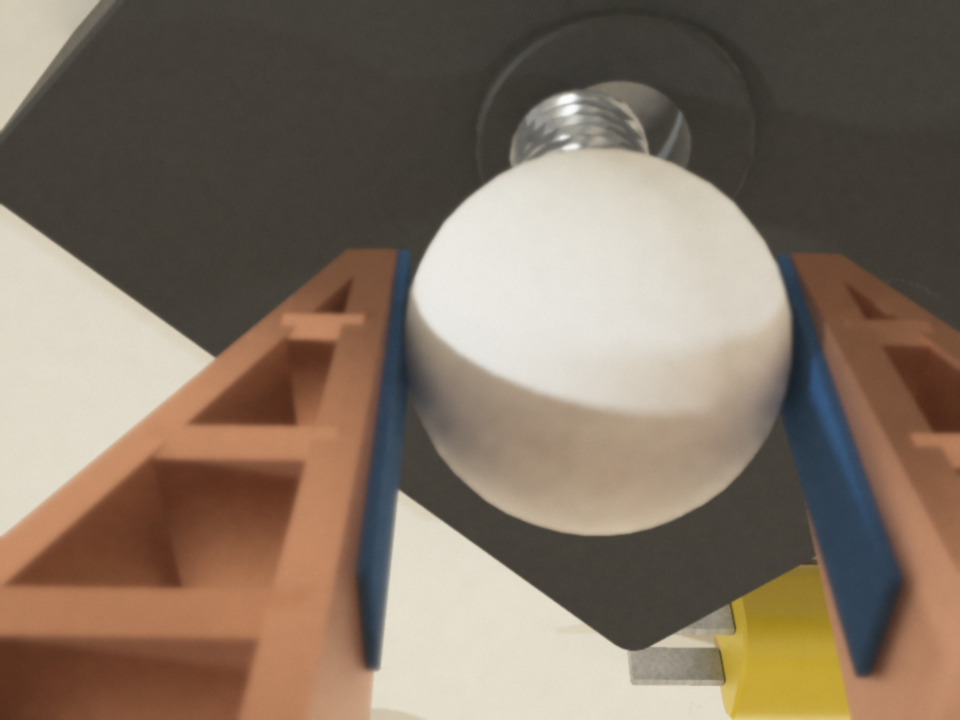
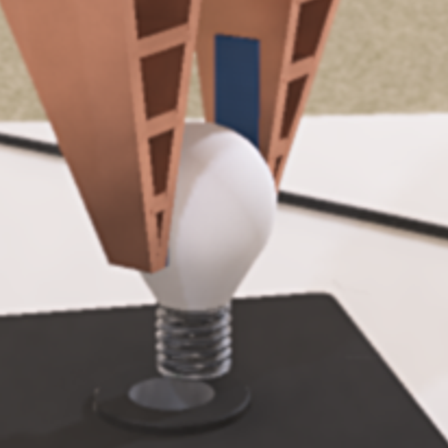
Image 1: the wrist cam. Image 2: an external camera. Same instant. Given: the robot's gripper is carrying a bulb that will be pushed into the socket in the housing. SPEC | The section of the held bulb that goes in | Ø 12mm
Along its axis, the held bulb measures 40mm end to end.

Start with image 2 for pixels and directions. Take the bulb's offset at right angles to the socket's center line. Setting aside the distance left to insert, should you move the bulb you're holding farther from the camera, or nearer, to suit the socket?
Nearer
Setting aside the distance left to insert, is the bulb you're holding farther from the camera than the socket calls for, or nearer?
Farther
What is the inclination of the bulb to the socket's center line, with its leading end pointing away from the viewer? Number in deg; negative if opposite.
-1
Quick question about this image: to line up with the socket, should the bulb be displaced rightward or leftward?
It should be displaced leftward.
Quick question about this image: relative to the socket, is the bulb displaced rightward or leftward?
It's displaced rightward.
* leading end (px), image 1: (579, 149)
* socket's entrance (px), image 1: (614, 151)
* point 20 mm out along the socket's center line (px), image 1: (634, 277)
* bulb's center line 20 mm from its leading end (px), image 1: (589, 282)
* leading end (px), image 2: (193, 369)
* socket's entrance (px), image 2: (171, 393)
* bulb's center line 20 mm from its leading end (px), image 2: (193, 249)
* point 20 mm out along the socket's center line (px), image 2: (170, 274)
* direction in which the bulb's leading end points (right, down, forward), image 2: [0.00, 0.95, 0.30]
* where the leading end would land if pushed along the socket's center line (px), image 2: (193, 388)
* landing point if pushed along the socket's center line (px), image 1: (577, 131)
